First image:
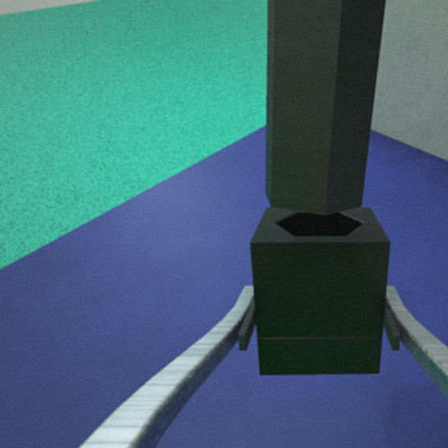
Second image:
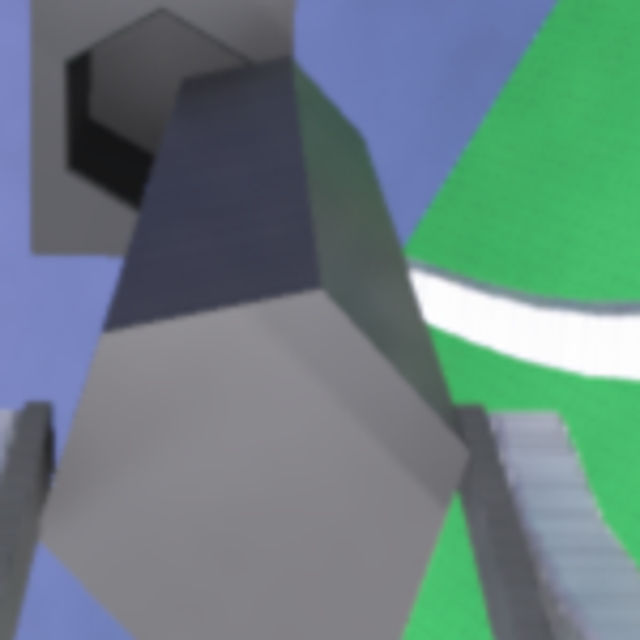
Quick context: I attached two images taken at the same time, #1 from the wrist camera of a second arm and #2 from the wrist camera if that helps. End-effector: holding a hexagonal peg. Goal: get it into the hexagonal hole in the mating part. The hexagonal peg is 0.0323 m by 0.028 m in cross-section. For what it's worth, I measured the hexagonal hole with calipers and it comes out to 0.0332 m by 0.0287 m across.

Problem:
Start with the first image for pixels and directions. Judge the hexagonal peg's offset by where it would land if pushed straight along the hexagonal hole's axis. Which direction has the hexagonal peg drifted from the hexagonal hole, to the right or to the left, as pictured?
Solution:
It has drifted to the left.

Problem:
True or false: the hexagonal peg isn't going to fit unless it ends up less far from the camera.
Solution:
False

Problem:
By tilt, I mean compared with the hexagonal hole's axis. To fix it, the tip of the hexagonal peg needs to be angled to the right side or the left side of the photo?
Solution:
It needs to be angled to the right side.

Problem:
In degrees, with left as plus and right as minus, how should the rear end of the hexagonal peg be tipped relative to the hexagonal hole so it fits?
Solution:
+4°
